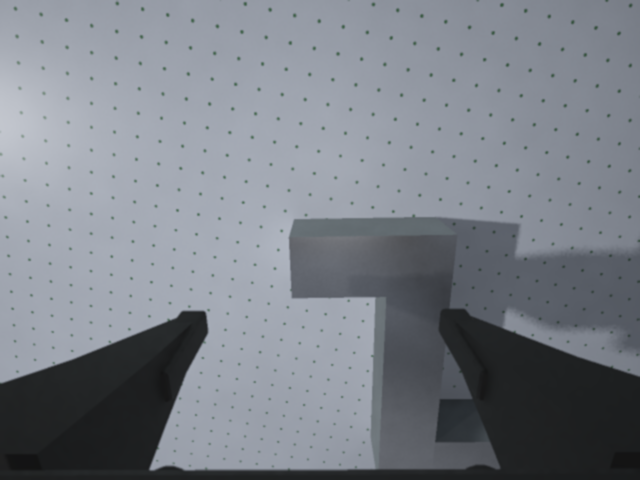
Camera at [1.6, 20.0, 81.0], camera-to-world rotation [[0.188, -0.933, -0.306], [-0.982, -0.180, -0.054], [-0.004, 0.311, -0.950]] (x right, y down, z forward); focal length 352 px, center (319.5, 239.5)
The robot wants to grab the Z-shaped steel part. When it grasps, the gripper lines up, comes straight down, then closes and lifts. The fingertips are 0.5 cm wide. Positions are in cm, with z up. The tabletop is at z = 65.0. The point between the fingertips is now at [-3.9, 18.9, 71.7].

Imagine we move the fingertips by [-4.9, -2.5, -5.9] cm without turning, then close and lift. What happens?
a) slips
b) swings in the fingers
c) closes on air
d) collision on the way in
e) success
d

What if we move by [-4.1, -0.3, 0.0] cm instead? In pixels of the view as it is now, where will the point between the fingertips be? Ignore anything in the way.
[309, 428]

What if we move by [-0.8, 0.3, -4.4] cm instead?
[312, 280]
